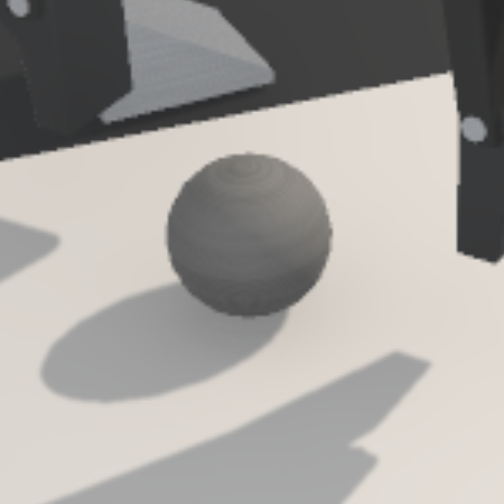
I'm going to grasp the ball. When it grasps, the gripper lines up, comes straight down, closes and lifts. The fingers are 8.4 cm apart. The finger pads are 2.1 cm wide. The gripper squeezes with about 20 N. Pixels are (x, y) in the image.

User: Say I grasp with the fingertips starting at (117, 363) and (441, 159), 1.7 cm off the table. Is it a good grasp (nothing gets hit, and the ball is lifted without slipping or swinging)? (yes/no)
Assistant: yes
